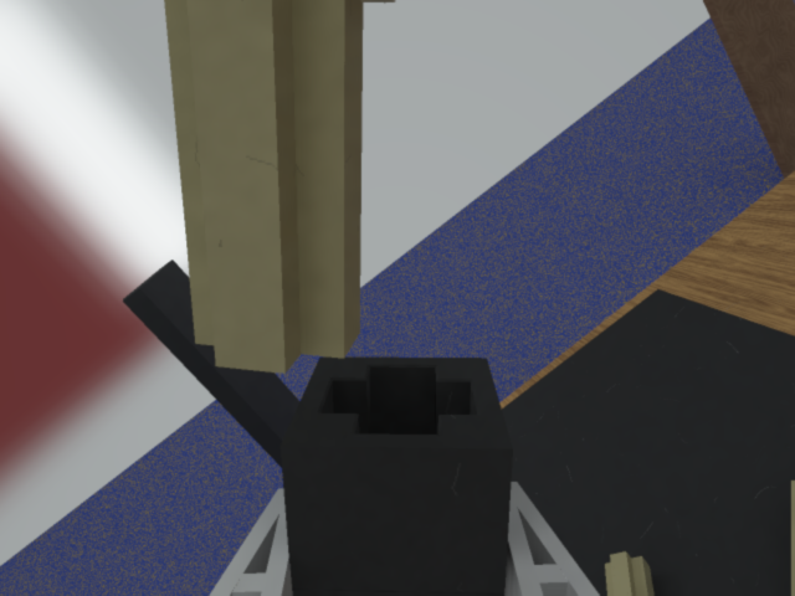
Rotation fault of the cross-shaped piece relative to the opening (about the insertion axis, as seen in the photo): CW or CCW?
CW
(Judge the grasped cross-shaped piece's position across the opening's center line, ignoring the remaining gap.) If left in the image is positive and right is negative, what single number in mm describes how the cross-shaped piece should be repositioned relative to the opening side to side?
-18.1 mm
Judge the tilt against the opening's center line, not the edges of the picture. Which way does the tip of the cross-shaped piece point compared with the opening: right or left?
Left
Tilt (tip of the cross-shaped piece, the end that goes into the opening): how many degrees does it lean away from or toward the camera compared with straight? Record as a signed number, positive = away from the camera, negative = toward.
2°
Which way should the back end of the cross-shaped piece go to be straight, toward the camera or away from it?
Away from the camera, by 2°.
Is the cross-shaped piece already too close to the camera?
Yes
